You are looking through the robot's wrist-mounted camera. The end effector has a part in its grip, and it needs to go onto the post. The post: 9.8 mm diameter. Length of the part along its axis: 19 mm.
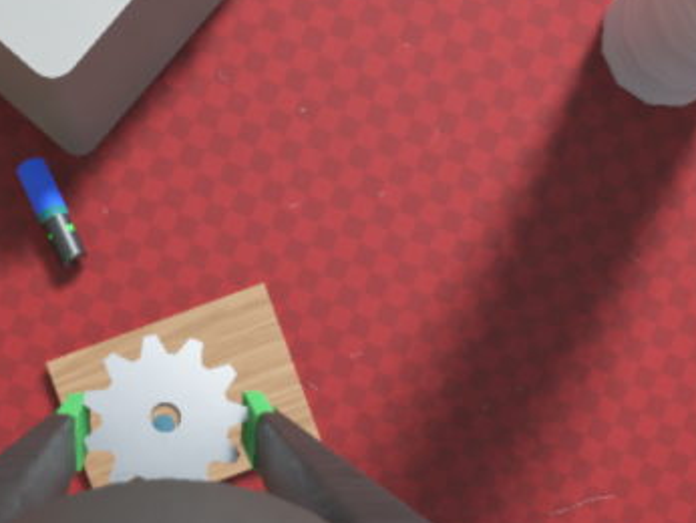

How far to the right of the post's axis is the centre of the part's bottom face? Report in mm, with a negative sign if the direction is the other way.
0
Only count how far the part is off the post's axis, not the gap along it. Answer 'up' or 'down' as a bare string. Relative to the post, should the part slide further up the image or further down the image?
down
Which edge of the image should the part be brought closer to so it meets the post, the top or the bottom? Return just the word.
bottom
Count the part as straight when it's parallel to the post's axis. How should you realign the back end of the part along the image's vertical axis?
Tilt it down
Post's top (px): (163, 425)
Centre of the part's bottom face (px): (164, 420)
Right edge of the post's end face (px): (174, 425)
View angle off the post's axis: 1 degree
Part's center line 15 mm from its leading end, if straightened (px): (164, 421)
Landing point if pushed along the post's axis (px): (164, 419)
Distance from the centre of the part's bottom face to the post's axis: 3 mm
